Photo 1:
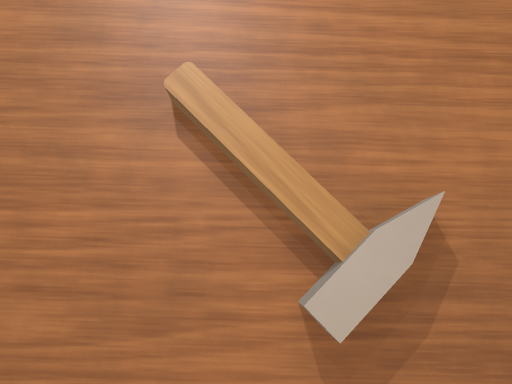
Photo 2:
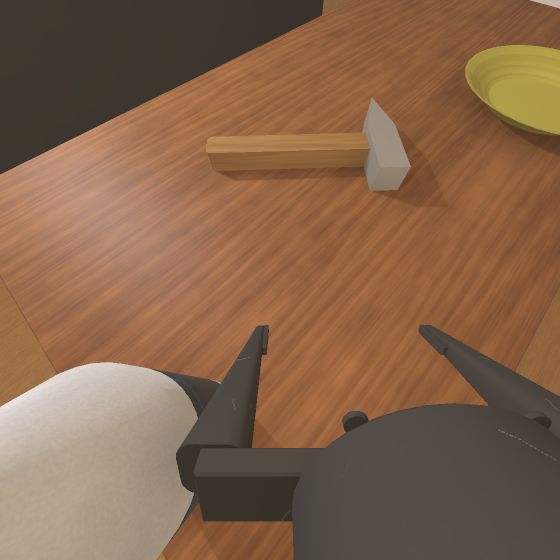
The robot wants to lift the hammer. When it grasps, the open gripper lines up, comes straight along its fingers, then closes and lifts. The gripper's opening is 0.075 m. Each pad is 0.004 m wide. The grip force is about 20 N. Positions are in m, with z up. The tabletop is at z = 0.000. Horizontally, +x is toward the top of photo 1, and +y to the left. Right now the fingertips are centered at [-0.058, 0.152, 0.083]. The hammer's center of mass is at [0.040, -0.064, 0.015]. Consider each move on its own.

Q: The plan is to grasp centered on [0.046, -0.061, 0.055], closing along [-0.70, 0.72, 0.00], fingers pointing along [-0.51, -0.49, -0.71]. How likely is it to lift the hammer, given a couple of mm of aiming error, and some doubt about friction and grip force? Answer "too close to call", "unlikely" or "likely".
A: unlikely

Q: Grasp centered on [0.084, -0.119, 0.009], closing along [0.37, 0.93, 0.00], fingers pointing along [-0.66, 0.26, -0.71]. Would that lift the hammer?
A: No
